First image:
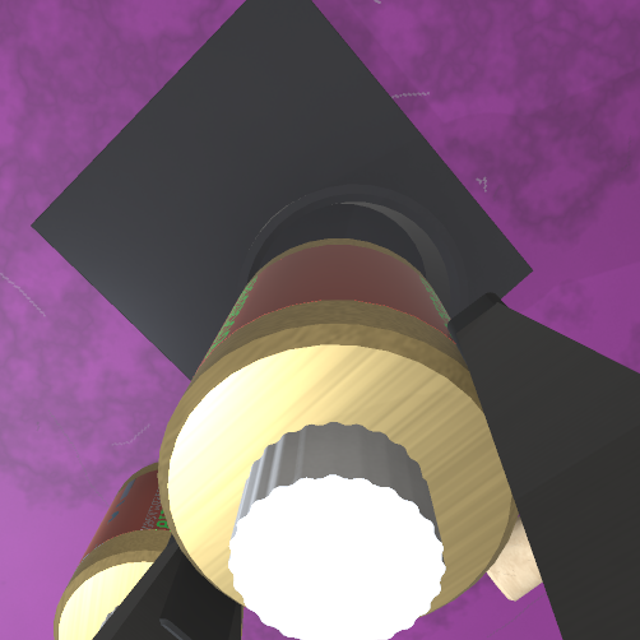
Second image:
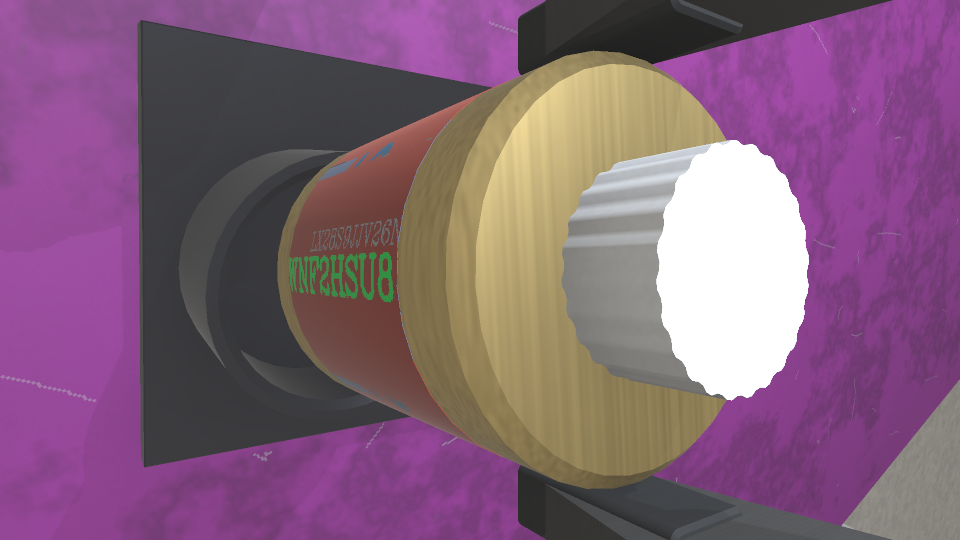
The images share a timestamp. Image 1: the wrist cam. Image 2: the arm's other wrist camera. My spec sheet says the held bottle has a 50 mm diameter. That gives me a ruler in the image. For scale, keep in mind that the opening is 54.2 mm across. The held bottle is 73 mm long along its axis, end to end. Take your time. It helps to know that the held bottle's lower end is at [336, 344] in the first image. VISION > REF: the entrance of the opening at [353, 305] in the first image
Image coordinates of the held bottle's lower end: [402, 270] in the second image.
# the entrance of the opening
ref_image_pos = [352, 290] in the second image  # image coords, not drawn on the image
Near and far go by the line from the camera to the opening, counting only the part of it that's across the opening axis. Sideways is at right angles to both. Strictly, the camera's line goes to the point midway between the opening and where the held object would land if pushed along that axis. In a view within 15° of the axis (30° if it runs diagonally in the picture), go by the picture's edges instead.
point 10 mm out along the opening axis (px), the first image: [358, 311]
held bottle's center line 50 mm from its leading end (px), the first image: [335, 459]
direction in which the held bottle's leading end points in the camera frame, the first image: [0.08, -0.37, 0.93]
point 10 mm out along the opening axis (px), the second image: [371, 299]
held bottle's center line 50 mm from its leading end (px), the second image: [576, 270]
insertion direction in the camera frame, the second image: [-0.57, -0.18, 0.80]
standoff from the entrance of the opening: 22 mm
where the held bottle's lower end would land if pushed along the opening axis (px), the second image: [357, 252]
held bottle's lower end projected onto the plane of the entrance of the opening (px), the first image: [327, 326]

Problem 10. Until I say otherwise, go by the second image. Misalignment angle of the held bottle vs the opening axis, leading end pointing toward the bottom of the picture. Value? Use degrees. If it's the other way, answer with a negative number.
9

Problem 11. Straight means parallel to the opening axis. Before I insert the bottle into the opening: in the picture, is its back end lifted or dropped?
Lifted

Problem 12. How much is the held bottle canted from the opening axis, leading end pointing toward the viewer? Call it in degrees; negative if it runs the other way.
-6

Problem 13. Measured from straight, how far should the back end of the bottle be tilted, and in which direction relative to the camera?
6°, away from the camera
